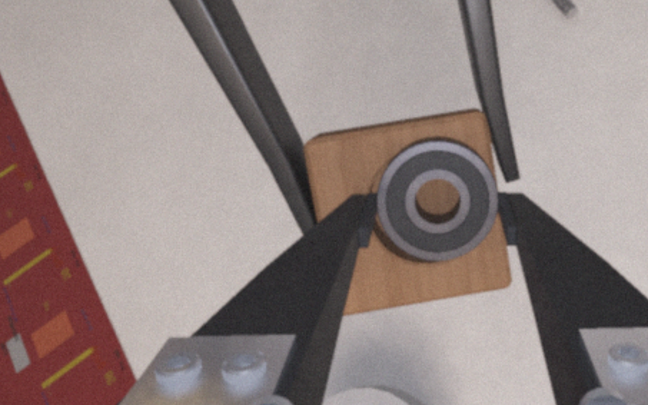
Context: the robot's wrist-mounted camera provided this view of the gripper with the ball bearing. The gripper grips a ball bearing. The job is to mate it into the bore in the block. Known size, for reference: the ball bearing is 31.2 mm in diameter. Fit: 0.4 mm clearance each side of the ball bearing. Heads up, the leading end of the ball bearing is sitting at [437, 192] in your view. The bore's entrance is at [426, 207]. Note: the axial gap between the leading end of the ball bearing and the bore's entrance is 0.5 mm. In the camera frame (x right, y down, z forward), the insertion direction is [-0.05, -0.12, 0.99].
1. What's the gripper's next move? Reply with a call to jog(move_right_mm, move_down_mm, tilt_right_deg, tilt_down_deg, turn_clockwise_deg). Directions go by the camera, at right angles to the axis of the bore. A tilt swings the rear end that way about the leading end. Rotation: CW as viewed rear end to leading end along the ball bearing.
jog(-3.2, 4.2, 0, 1, 0)
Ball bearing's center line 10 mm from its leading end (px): [437, 200]
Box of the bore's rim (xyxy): [367, 150, 484, 264]
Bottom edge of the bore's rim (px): [426, 264]
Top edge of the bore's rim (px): [425, 150]
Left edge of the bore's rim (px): [367, 208]
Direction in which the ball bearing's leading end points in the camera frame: [-0.04, -0.10, 0.99]
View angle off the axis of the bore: 13°
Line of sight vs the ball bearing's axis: 11°
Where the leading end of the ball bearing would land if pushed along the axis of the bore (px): [437, 192]
